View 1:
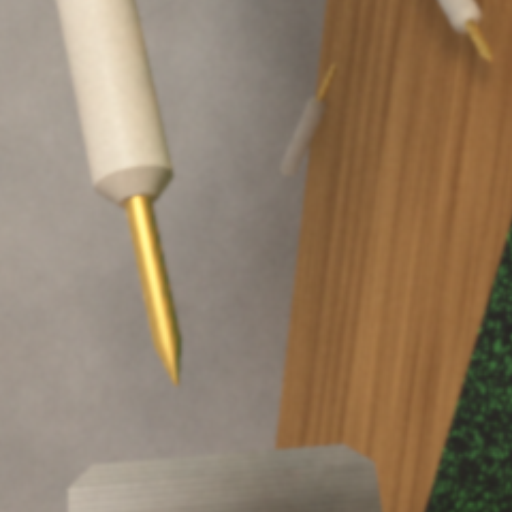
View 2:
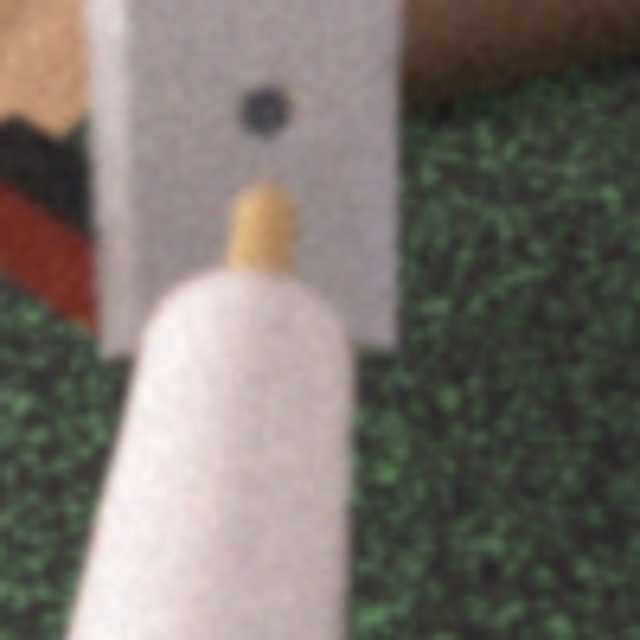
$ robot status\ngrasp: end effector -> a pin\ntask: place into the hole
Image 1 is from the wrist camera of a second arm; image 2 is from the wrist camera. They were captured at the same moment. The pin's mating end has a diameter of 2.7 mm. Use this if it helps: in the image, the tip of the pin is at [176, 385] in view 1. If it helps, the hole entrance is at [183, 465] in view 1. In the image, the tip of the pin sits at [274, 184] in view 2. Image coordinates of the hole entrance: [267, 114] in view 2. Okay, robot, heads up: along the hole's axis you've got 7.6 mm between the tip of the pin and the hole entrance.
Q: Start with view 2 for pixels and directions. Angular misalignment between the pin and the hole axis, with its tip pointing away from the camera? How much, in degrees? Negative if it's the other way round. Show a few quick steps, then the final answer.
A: If it were straight, the pin would be seen about 28° from end-on
It's seen about 20° from end-on
Its rear end leans 28 - 20 = 8° closer to the camera, so its tip points farther from the camera
=> 8
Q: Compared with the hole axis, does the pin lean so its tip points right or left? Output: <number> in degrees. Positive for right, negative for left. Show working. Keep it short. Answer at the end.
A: Tip at [274, 184]
30 mm back along its center line: [231, 483]
If it were straight, that would be at [319, 584]
The difference has a component of 75.4 px left
At about 28.72 px/mm, that's 75.4 / 28.72 = 2.6 mm
Its rear end leans asin(2.6 / 30) = 5° that way, so its tip points right
=> 5
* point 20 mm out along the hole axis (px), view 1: [167, 262]
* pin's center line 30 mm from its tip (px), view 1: [116, 96]
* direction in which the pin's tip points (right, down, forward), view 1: [0.21, 0.96, -0.17]
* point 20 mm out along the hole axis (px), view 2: [291, 322]
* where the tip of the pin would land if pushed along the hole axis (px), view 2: [266, 114]
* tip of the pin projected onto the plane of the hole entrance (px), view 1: [182, 465]
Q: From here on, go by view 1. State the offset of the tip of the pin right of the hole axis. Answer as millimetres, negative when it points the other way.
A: 0.0
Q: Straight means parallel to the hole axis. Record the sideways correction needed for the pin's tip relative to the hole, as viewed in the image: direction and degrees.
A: Left, 7°
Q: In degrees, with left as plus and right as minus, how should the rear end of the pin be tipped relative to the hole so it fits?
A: -7°
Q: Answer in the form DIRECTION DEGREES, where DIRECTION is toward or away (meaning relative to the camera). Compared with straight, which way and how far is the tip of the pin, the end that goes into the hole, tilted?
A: away 6
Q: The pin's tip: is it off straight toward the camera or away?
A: Away, by 6°.
